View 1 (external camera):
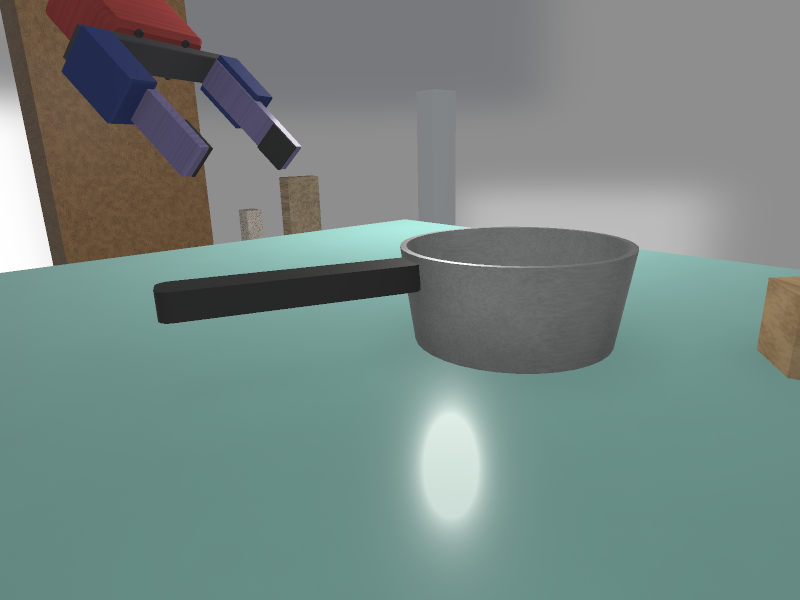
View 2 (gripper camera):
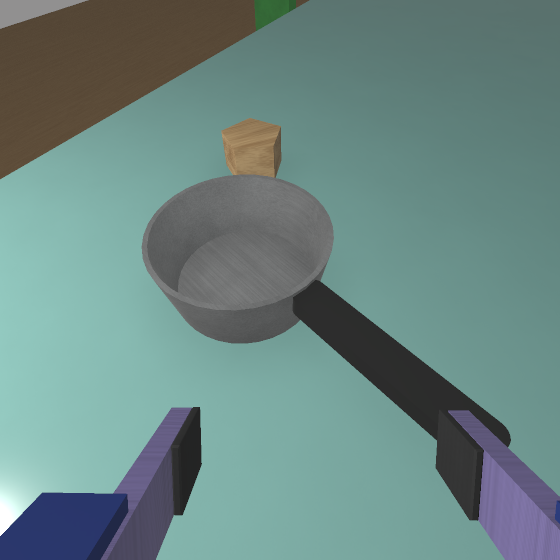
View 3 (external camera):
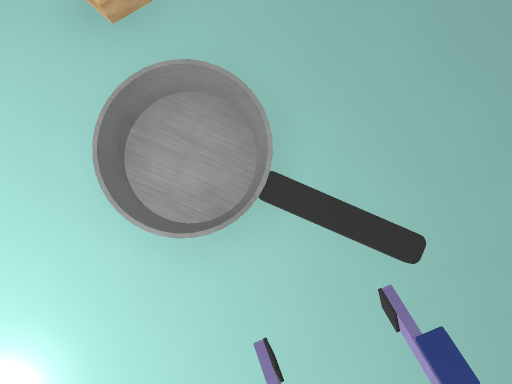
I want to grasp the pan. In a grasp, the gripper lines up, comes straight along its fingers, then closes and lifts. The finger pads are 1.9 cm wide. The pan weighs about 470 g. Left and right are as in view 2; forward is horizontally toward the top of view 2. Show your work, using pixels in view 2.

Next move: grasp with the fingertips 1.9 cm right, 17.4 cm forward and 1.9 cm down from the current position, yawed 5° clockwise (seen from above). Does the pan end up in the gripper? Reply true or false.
Open fingertips: (271, 163) and (381, 168)
Their height above the table: 8.3 cm
Way in: clear.
Between the pads: nothing. They close 3.1 cm to the side of it.
Answer: false
